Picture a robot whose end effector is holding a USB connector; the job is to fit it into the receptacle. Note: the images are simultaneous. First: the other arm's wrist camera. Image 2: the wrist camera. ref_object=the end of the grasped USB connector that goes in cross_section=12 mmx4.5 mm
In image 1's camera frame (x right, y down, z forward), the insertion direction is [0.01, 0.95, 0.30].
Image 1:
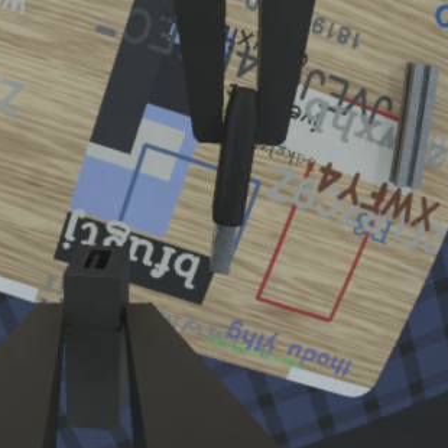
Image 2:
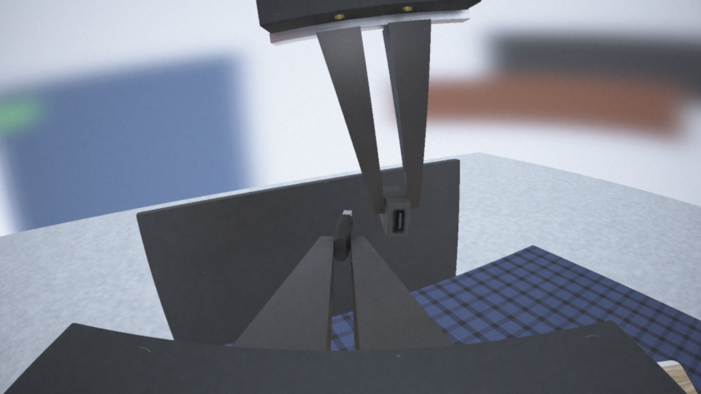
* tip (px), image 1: (219, 264)
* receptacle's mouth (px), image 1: (98, 259)
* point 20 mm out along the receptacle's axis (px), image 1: (97, 178)
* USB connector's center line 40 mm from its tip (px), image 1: (243, 97)
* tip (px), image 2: (347, 220)
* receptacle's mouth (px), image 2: (398, 221)
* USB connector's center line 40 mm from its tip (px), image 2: (340, 248)
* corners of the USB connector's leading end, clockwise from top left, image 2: (343, 210), (351, 210), (351, 230), (343, 230)
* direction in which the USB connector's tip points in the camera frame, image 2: [0.08, -0.27, 0.96]
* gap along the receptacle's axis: 0.4 mm
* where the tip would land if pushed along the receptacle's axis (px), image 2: (347, 220)
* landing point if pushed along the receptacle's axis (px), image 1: (219, 265)
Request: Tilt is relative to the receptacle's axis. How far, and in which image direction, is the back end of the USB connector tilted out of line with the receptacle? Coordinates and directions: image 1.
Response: 6° to the right
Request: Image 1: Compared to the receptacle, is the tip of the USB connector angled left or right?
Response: Left.
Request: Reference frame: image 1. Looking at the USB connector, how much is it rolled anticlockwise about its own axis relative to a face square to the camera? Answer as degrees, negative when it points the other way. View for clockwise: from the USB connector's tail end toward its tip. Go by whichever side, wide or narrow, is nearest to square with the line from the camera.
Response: 4
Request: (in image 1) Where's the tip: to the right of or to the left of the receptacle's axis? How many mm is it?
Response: right, 29.1 mm
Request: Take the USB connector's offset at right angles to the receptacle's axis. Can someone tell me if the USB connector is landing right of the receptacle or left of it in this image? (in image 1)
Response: It's landing right of it.
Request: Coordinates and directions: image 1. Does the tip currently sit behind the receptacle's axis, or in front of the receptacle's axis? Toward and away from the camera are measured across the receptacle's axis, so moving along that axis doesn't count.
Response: in front
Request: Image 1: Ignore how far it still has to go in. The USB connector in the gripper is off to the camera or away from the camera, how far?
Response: To the camera, 2.7 mm.
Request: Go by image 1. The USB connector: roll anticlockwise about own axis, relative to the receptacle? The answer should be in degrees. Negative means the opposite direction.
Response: 0
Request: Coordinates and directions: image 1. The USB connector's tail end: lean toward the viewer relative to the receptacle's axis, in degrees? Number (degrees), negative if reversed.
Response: 0
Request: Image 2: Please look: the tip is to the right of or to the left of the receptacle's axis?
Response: left
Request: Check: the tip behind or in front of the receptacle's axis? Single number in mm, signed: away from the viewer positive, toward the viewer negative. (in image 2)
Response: -8.5
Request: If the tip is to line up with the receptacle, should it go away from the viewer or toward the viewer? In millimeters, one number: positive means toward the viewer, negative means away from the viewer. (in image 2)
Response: -8.5
